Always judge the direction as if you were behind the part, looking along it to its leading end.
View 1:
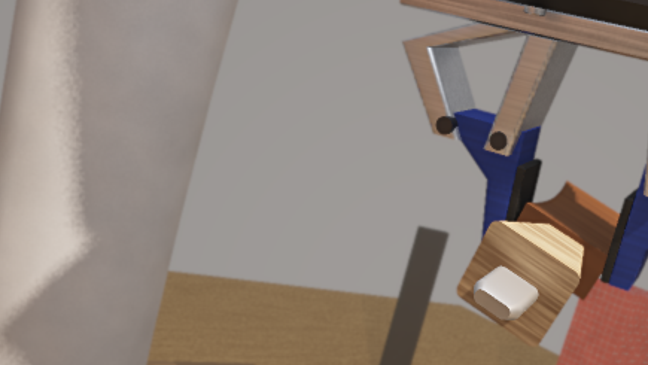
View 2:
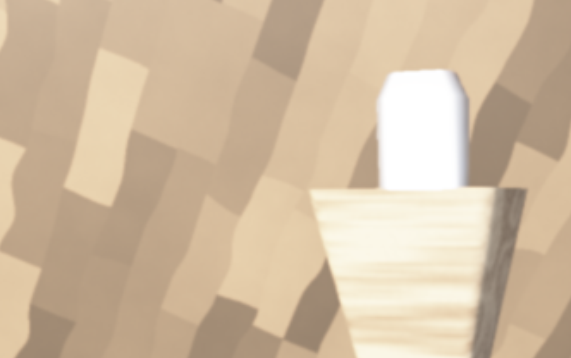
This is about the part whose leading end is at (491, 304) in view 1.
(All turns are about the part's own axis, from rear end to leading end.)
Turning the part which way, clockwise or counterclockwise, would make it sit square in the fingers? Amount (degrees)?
clockwise, 16°
